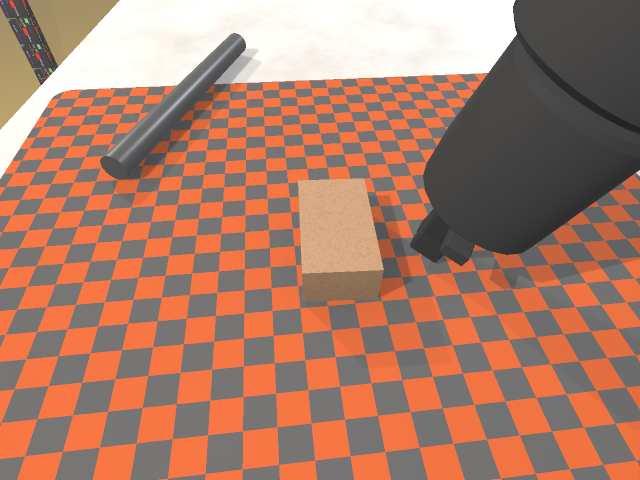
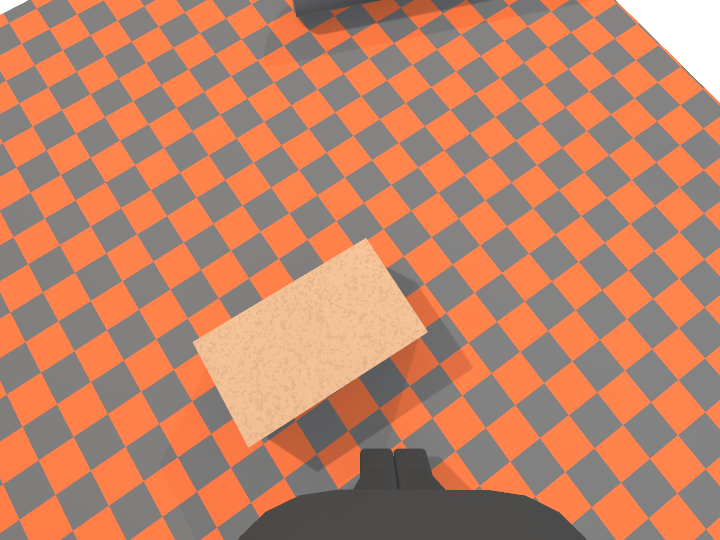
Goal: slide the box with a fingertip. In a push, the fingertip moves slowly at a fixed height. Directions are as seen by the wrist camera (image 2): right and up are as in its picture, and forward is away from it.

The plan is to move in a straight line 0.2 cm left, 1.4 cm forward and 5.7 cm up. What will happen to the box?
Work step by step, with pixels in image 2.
The push goes from (392, 471) to (382, 291).
In image 2, it goes mostly up.
The center of mass is at (314, 339).
The push's line passes right of the center of mass.
Pushing up, right of the center of mass, turns it counterclockwise.
Answer: It slides, and turns counterclockwise by about 40° (seen from above).
